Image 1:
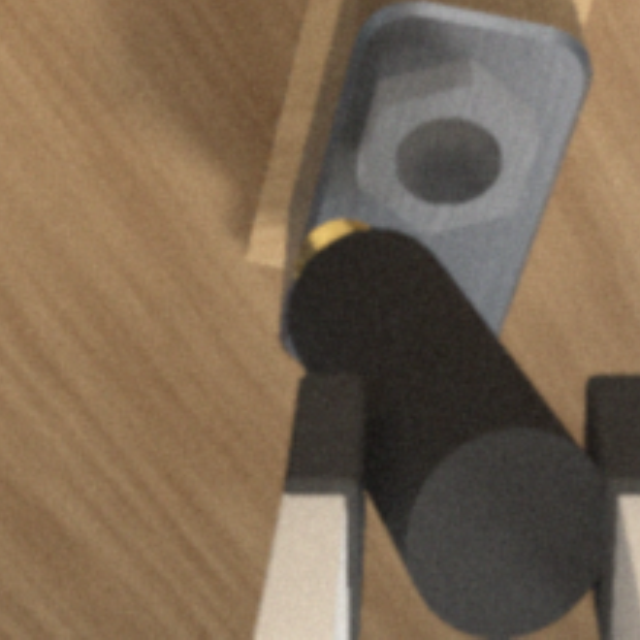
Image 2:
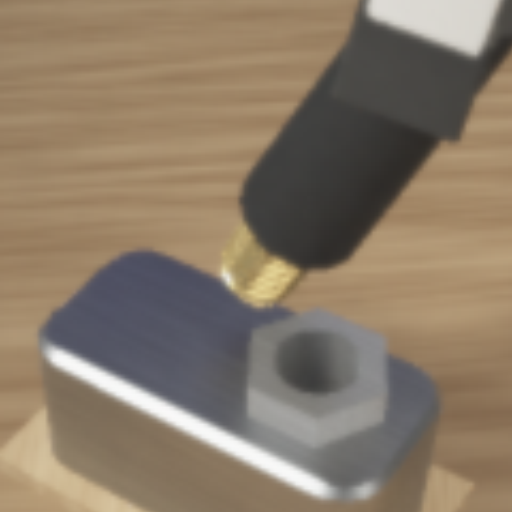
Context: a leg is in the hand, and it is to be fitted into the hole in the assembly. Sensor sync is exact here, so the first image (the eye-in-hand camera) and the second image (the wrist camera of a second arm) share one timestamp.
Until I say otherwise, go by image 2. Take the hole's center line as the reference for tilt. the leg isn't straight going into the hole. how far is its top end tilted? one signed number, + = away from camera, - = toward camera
-18°
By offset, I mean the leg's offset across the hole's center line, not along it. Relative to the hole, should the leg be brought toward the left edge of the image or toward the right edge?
It should be brought toward the right edge.
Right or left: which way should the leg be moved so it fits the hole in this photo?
right
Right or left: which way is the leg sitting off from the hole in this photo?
left
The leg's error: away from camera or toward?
Away from the camera.
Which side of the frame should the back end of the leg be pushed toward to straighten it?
Left
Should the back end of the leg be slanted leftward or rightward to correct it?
It should be slanted leftward.
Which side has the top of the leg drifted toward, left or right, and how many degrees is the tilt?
Right, 20°
